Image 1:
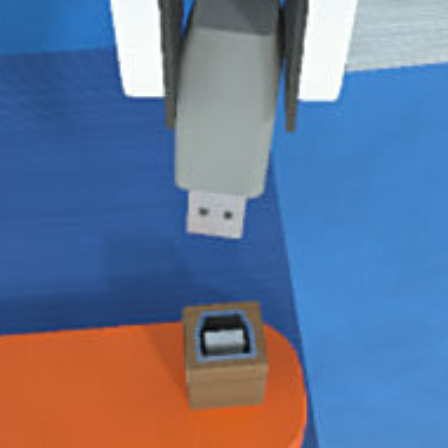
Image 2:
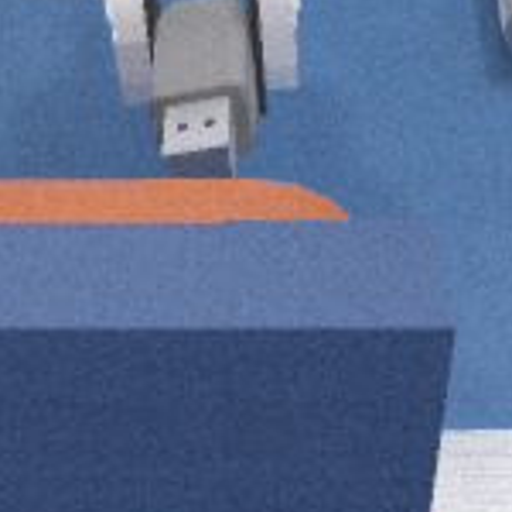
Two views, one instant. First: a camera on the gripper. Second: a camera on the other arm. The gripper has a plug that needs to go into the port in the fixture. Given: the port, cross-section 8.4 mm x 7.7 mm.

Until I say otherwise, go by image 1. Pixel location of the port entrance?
x=224, y=334

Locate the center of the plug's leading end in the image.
x=216, y=216

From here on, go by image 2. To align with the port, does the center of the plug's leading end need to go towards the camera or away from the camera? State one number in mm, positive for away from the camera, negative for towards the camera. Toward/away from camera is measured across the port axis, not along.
-6.3

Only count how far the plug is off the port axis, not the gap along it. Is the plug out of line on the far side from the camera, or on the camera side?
On the far side from the camera, 6.3 mm.

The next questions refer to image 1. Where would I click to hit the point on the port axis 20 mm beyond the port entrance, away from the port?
x=225, y=272

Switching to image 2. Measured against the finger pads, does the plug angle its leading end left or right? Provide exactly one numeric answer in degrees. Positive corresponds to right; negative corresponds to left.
-3

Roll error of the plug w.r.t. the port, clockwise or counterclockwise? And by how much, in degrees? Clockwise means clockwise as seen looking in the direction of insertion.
Clockwise, 13°

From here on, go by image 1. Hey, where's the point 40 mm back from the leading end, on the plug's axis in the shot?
x=236, y=14

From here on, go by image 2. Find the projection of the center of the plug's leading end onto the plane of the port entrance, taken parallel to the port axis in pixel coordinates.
x=208, y=297

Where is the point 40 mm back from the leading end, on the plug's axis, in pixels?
x=206, y=25

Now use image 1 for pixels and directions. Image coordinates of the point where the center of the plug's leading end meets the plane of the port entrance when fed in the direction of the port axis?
x=216, y=302

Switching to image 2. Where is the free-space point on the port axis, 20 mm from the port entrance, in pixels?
x=210, y=153

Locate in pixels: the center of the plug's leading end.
x=200, y=174

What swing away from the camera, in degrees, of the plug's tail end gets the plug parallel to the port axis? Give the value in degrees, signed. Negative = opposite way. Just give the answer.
-1

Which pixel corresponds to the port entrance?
x=217, y=248

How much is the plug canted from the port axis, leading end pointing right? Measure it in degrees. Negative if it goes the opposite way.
-3
